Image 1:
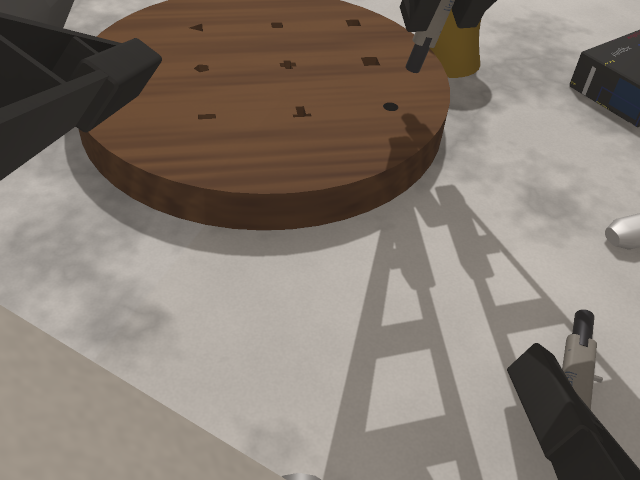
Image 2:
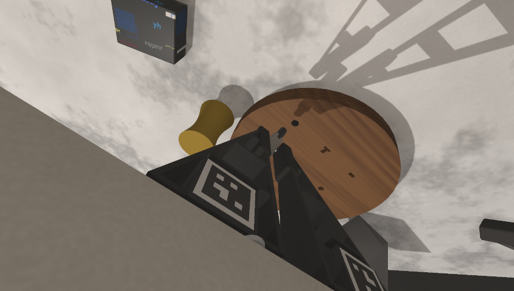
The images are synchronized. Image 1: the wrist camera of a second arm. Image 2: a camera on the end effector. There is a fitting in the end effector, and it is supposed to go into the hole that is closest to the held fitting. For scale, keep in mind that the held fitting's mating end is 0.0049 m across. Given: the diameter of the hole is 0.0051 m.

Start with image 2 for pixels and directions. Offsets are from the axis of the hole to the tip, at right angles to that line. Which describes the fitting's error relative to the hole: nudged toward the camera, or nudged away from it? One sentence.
It's nudged toward the camera.

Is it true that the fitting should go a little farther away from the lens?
Yes

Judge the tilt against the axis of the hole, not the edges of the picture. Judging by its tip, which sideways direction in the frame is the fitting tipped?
Right

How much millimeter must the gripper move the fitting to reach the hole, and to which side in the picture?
5.9 mm to the right

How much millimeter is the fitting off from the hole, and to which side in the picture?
5.9 mm to the left

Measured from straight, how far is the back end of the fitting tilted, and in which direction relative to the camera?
7°, toward the camera
